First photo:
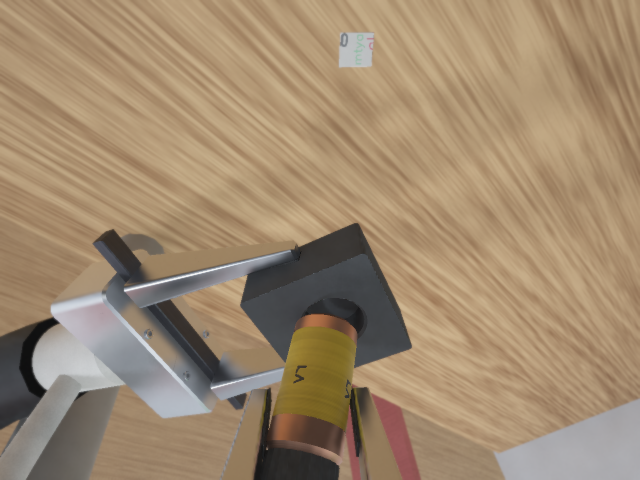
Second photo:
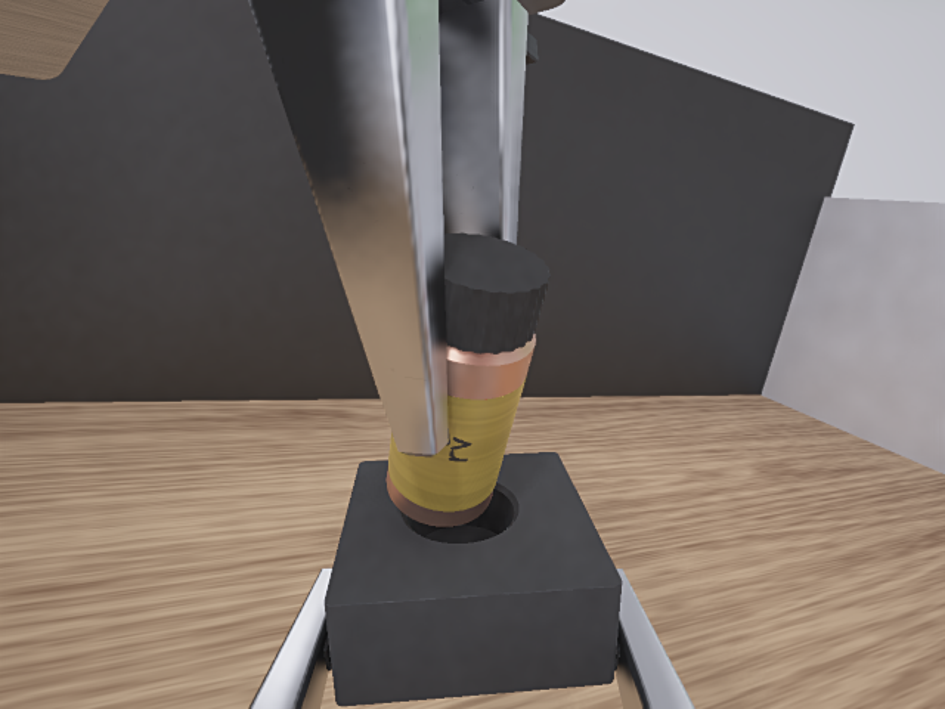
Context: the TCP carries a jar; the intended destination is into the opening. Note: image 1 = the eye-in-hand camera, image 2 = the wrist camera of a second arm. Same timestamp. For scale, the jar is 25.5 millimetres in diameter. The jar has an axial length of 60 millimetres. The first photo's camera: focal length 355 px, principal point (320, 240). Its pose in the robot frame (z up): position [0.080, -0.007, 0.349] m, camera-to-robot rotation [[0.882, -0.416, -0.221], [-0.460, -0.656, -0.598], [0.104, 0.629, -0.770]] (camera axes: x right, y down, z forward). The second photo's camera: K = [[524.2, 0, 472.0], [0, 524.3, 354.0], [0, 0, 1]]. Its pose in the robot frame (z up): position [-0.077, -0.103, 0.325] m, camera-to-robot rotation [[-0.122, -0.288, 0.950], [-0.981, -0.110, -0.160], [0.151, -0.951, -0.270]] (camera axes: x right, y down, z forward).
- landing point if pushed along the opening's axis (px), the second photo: (439, 510)
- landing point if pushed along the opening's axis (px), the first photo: (326, 316)
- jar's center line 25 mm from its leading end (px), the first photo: (315, 388)
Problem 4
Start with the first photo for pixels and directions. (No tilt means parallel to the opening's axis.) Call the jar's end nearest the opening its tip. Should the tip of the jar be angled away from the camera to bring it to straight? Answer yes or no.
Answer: yes
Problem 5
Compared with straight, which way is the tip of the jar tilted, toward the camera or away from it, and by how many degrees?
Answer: Toward the camera, 15°
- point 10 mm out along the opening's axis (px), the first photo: (335, 341)
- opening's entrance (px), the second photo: (460, 506)
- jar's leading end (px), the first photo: (327, 327)
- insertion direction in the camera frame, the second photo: [0.01, 0.96, 0.29]
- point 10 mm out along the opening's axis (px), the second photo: (459, 470)
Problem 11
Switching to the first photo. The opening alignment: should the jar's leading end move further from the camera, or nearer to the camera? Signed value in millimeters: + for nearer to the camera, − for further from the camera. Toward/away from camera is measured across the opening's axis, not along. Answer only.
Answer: -4
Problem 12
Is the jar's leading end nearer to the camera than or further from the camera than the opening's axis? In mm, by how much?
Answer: 4 mm nearer
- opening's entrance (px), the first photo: (333, 323)
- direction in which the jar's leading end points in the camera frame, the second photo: [-0.17, 0.82, 0.55]
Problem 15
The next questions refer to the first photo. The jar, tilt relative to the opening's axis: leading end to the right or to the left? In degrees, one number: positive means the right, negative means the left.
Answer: 13
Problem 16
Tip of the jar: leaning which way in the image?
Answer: Right
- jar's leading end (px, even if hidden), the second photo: (439, 487)
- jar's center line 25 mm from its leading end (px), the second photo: (454, 409)
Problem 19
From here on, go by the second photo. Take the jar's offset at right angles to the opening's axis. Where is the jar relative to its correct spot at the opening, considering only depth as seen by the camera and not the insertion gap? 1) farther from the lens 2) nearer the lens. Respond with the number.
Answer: 2
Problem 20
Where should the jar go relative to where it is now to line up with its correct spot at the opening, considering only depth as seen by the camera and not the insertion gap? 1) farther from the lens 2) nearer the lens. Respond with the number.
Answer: 1
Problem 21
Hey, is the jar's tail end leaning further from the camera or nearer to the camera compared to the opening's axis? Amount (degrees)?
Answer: 18 deg nearer
